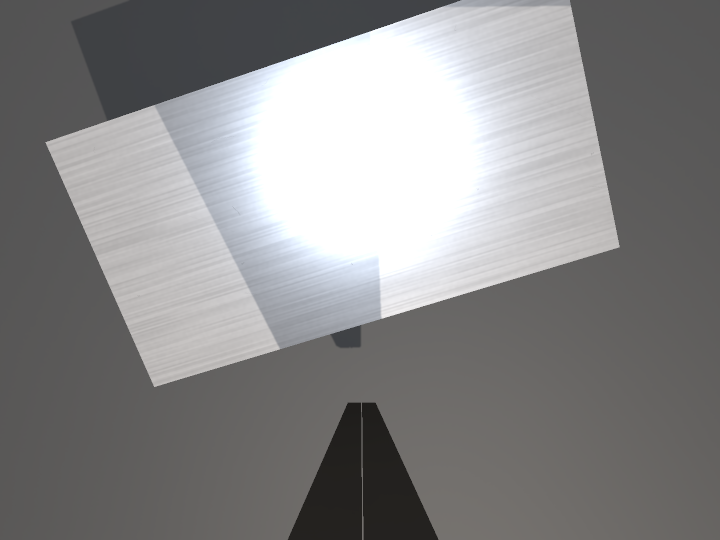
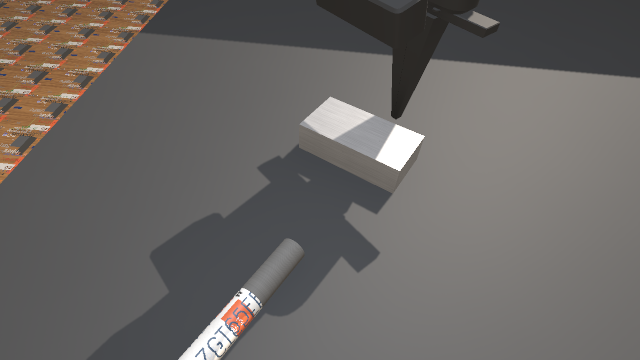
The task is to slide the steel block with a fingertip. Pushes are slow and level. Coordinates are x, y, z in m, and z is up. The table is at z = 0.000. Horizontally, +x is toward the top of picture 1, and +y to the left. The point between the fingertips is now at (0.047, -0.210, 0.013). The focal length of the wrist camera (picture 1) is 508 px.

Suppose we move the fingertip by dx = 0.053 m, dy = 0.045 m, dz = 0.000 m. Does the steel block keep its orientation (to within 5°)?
No

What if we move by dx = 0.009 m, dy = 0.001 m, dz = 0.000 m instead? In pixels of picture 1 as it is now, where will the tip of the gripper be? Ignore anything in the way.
(356, 375)
